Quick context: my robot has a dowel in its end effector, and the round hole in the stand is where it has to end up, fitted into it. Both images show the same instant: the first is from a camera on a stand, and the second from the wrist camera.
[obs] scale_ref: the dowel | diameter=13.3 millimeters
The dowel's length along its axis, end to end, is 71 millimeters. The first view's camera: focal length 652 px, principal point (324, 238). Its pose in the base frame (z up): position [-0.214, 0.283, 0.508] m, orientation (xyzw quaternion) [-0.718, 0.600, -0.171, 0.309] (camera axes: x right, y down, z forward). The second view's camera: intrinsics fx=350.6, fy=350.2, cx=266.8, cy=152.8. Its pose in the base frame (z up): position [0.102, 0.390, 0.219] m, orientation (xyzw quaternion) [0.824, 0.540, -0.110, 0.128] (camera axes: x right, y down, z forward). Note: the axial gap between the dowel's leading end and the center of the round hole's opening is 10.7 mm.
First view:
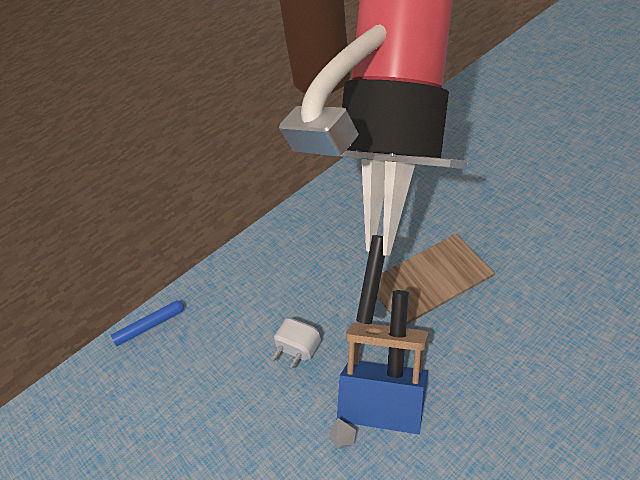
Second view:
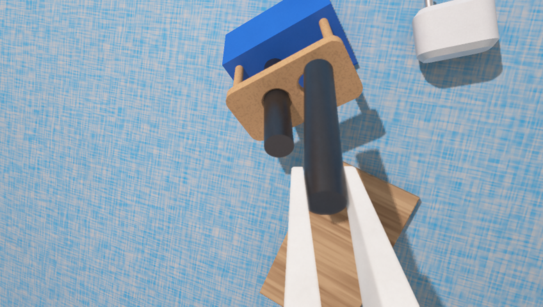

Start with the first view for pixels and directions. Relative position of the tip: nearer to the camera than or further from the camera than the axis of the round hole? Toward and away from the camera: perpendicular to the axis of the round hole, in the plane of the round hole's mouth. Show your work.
The first view: tip at (364, 321), round hole at (373, 331)
The second view: tip at (318, 71), round hole at (312, 83)
Let g be the gap along the axis, d the offset away from the first view's camera, and s the offset to the right in the first view
s ≈ -8.4 mm
In the first view it looks 7.3 mm out along the axis: 0.95 g + 0.31 d = 7.3
In the second view it looks -4.7 mm out along the axis: 0.52 g + 0.78 d + 0.36 s = -4.7
Solving: g = 10.7 mm, d = -9.3 mm
=> Nearer

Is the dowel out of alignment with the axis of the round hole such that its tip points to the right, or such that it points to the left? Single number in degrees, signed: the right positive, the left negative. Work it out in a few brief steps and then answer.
Tip at (364, 321)
50 mm back along its center line: (375, 262)
If it were straight, that would be at (367, 261)
The difference has a component of 7.9 px to the right
At about 1.24 px/mm, that's 7.9 / 1.24 = 6.4 mm
Its rear end leans asin(6.4 / 50) = 7° that way, so its tip points to the left
=> -7

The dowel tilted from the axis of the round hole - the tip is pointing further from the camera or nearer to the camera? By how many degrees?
2° nearer
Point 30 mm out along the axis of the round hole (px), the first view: (375, 296)
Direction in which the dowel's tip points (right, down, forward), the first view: [-0.18, 0.97, 0.15]
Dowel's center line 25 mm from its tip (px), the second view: (320, 107)
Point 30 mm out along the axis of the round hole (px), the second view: (319, 119)
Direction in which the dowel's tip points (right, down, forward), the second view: [0.07, -0.74, 0.67]
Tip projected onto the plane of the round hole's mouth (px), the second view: (315, 60)
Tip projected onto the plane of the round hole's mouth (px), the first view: (363, 334)

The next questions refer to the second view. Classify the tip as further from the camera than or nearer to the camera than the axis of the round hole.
Nearer

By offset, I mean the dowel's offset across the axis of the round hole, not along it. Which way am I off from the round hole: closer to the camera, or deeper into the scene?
Closer to the camera.

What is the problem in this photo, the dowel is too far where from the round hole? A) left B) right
B

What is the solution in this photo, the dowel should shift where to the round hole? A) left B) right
A
